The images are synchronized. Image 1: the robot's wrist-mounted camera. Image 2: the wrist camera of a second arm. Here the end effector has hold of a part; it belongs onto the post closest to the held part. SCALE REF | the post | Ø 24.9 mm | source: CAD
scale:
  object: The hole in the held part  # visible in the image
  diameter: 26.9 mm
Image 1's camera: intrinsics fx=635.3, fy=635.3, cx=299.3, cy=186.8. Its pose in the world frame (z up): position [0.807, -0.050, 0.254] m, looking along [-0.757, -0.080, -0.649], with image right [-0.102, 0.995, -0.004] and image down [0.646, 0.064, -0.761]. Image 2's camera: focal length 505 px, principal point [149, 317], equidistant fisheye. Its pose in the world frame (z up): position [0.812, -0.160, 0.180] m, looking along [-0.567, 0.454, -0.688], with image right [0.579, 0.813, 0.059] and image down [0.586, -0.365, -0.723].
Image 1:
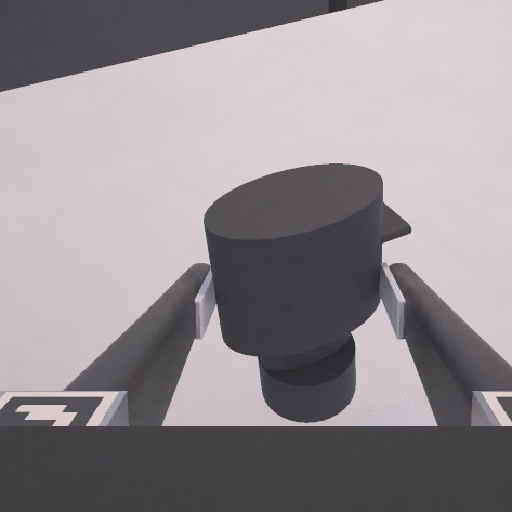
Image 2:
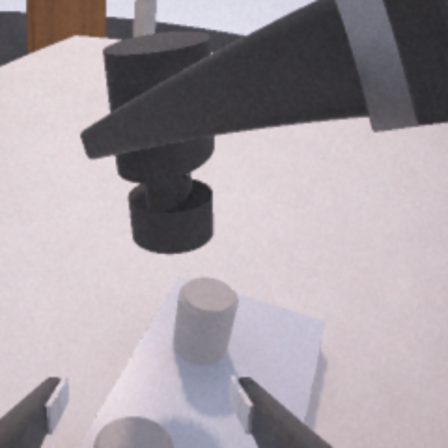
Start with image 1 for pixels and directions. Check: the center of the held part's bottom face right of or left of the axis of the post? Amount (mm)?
Left, 14.8 mm

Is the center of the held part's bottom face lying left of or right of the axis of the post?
Left

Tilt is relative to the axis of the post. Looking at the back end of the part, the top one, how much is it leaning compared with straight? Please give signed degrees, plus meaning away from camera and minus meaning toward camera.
+8.6°

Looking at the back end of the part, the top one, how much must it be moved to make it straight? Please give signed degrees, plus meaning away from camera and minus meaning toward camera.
-8.6°

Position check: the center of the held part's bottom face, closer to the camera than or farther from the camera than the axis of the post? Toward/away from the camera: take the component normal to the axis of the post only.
Farther

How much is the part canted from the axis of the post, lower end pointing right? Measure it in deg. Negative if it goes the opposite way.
3.6

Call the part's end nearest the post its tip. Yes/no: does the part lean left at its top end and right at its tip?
yes

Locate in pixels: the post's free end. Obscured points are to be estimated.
[350, 461]

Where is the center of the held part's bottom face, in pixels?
[308, 384]

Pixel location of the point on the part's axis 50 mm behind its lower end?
[300, 258]

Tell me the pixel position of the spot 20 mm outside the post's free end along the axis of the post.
[353, 430]

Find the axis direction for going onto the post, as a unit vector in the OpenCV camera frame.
[0.00, 0.76, 0.65]

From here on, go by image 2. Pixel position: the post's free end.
[209, 293]

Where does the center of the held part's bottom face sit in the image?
[172, 233]

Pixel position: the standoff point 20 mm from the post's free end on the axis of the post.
[216, 254]

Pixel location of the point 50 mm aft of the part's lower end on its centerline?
[163, 100]

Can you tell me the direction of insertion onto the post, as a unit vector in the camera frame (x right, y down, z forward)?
[-0.06, 0.72, 0.69]

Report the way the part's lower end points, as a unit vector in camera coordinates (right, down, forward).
[0.08, 0.78, 0.62]

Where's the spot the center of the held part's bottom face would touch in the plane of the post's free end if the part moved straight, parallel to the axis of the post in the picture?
[166, 293]

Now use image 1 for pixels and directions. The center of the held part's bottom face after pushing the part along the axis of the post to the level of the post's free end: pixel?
[308, 431]
